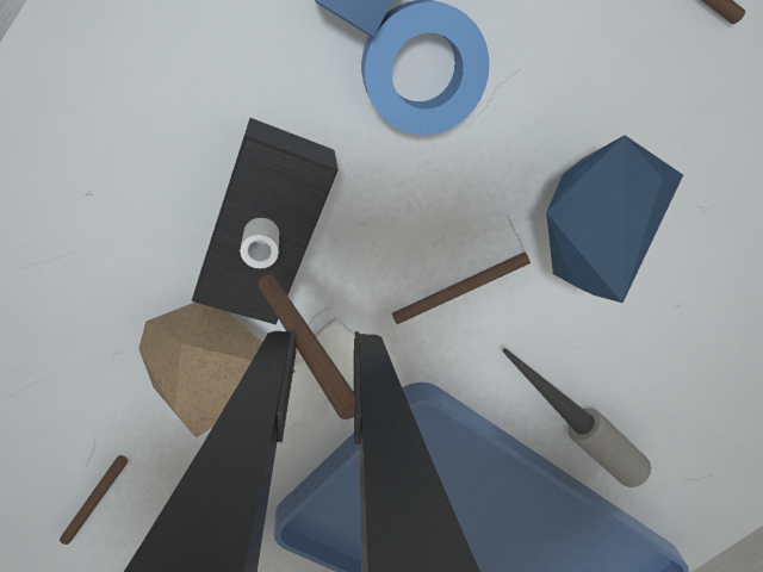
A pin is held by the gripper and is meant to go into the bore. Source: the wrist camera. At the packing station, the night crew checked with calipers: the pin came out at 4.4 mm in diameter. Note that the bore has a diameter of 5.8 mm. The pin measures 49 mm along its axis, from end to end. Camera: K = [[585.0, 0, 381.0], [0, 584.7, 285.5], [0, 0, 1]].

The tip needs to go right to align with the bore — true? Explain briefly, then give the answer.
Tip at (267, 283), bore at (259, 251)
Gap along the axis ≈ 14.8 mm
Pushed straight in, it lands at (270, 255)
Its miss has a component of 11.0 px right
Scale that way ≈ 3.99 px/mm
Offset = 11.0 / 3.99 = 2.8 mm
So: no
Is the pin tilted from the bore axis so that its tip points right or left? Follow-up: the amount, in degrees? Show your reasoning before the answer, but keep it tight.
Tip at (267, 283)
30 mm back along its center line: (311, 350)
If it were straight, that would be at (260, 358)
The difference has a component of 49.6 px right
At about 5.26 px/mm, that's 49.6 / 5.26 = 9.4 mm
Its rear end leans asin(9.4 / 30) = 18° that way, so its tip points left
So: left, 18°
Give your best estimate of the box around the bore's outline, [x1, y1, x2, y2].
[247, 241, 270, 262]
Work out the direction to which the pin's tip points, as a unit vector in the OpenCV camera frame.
[-0.44, -0.44, 0.78]
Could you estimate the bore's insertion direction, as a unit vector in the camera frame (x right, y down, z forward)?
[-0.13, -0.48, 0.87]
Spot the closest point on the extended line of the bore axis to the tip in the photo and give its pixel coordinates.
(255, 279)
